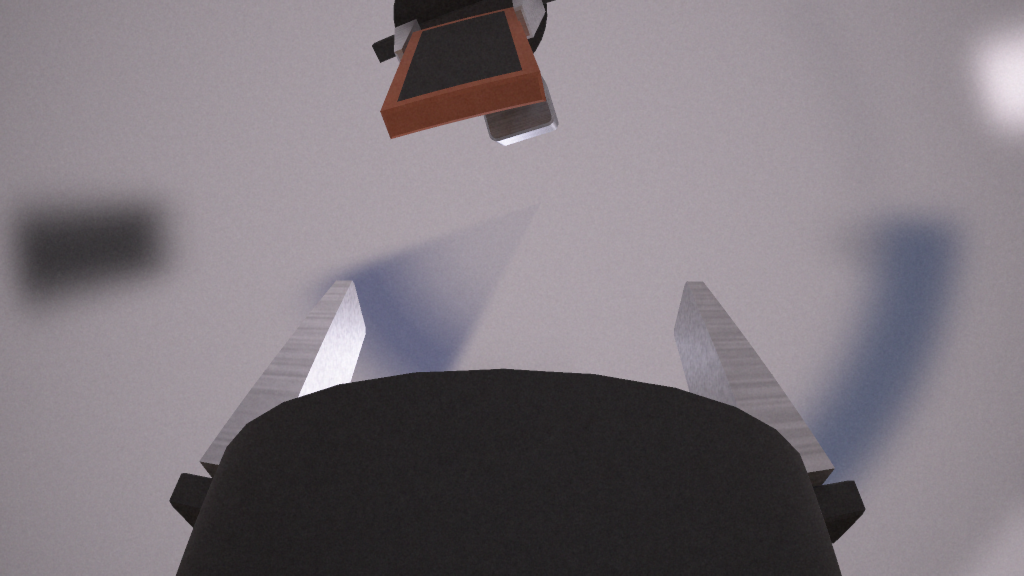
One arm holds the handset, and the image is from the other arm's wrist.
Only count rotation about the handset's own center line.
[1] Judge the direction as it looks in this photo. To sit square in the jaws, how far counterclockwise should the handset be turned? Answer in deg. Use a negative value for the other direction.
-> 7
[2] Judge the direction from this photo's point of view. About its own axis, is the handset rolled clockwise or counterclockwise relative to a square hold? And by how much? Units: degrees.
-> 7° clockwise
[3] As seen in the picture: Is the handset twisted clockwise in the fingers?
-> Yes
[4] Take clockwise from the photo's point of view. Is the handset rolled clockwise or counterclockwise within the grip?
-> Clockwise
